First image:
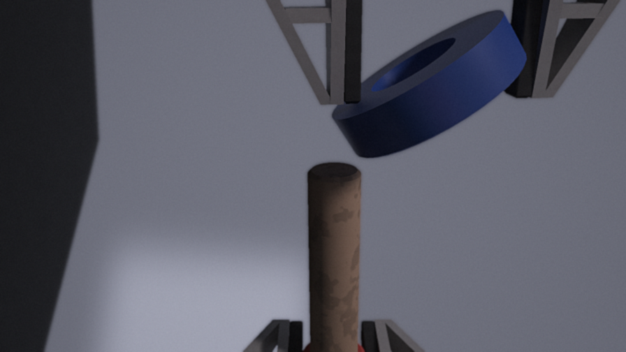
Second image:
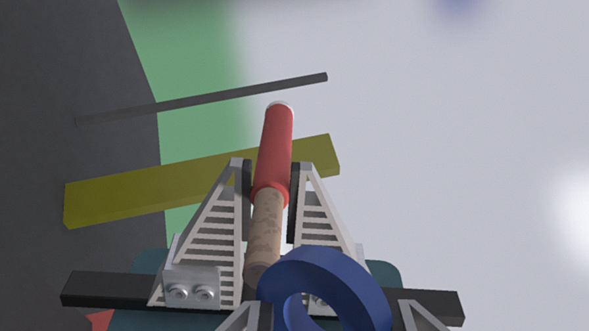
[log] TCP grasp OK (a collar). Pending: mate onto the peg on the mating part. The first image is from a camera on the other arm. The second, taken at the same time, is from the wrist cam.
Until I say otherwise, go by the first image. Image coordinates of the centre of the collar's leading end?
(435, 104)
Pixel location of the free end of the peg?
(334, 169)
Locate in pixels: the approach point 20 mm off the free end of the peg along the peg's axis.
(334, 31)
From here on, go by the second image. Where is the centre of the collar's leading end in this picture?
(330, 305)
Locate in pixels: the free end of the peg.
(260, 277)
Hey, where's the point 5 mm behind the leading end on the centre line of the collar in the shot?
(317, 319)
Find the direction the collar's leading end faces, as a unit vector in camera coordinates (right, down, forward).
[0.55, -0.31, 0.77]
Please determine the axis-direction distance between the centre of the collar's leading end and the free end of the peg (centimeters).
0.93 cm
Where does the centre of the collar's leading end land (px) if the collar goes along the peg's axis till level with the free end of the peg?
(328, 275)
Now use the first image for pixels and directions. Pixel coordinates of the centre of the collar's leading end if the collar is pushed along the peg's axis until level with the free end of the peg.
(431, 164)
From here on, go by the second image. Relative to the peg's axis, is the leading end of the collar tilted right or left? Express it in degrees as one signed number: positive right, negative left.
32
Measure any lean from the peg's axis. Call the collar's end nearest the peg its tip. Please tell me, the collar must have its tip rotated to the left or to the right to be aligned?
To the left.
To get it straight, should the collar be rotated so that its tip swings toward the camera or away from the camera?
Toward the camera
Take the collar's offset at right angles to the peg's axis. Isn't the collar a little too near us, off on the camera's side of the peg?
Yes
